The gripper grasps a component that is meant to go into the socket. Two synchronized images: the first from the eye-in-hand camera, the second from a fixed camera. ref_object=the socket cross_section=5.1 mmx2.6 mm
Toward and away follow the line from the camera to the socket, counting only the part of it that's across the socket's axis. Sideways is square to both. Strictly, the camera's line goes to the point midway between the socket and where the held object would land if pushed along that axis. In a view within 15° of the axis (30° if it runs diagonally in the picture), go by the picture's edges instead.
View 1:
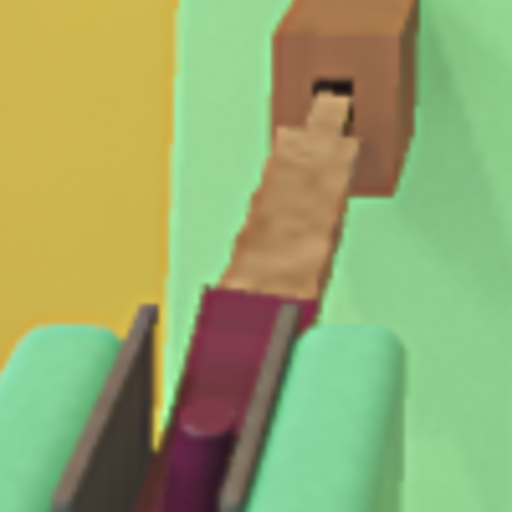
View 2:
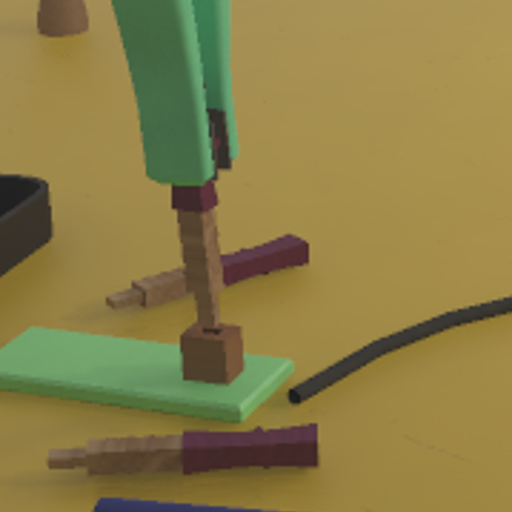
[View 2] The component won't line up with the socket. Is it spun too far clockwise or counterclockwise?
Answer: It's spun 9° too far clockwise.
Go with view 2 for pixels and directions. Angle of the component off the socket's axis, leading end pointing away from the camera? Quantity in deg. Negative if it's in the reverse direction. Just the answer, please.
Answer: +1
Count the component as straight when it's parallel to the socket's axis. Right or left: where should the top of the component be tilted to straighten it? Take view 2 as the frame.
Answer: right
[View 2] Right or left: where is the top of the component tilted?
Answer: left
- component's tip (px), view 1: (328, 127)
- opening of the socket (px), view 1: (333, 115)
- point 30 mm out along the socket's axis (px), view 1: (231, 351)
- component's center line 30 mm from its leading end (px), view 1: (242, 389)
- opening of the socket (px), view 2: (210, 330)
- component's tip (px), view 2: (209, 323)
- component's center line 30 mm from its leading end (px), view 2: (194, 201)
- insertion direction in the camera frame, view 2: [0.06, 0.96, 0.27]
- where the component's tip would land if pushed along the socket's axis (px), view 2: (210, 330)
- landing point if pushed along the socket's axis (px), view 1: (333, 117)
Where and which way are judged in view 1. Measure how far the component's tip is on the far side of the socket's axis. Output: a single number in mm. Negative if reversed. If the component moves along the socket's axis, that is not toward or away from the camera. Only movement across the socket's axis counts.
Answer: +0.1
